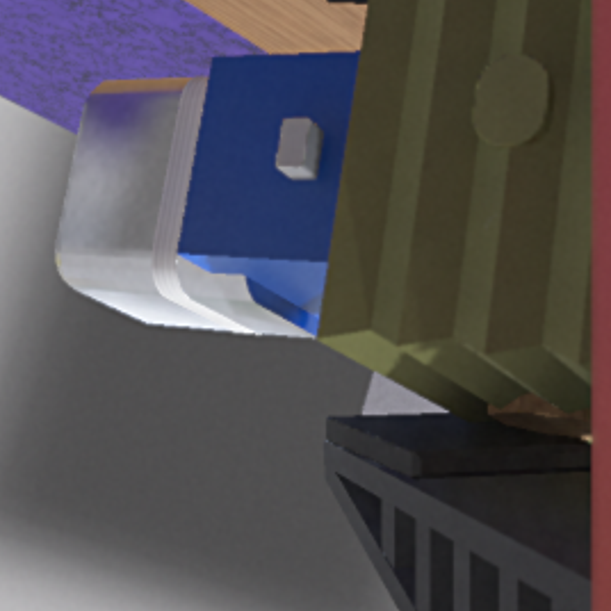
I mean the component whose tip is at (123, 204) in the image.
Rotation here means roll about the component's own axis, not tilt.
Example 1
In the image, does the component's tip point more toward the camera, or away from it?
Away
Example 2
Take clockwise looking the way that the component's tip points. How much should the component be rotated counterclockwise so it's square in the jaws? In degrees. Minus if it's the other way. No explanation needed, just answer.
17.1
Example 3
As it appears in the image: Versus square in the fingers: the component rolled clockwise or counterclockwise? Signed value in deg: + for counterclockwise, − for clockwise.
-17.1
